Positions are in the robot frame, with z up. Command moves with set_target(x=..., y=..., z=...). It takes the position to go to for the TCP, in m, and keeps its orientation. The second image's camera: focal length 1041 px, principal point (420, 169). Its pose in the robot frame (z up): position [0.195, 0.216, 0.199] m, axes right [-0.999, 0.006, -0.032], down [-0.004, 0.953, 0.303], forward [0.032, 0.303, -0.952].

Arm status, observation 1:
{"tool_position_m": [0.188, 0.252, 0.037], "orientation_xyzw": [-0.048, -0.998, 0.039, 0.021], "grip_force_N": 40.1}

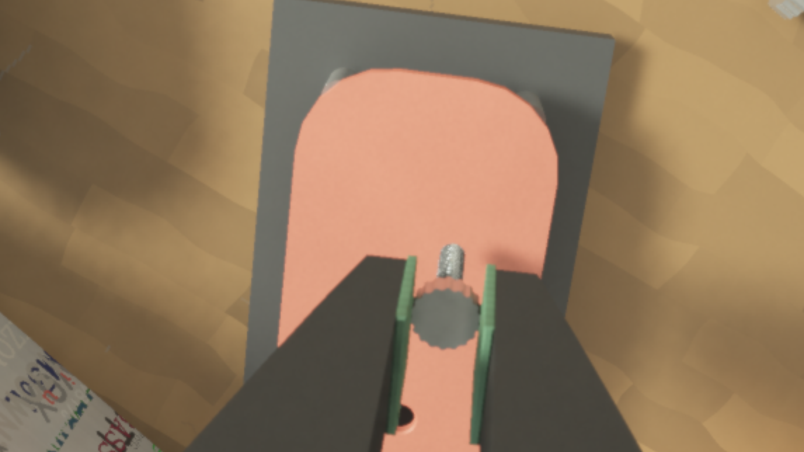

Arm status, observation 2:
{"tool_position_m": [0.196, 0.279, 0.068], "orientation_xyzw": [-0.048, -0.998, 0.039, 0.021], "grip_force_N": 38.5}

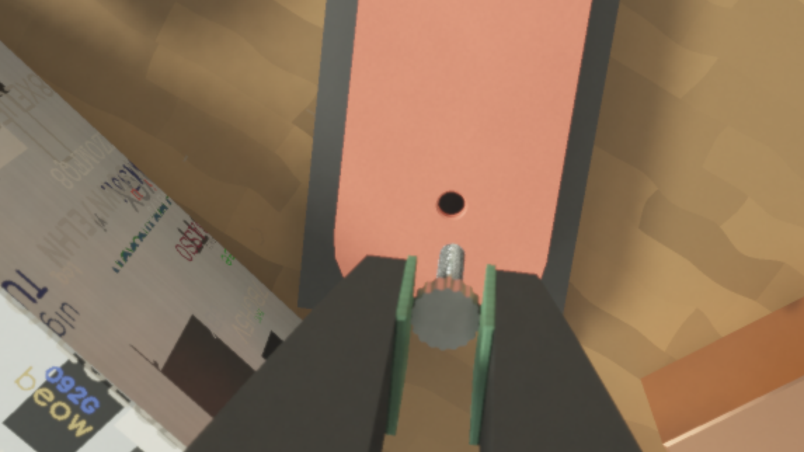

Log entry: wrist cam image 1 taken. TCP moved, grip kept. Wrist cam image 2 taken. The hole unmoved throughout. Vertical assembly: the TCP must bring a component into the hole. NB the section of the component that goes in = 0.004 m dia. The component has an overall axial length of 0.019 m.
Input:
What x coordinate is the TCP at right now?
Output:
0.196 m
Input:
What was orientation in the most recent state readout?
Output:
[-0.048, -0.998, 0.039, 0.021]
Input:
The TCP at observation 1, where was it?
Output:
[0.188, 0.252, 0.037]
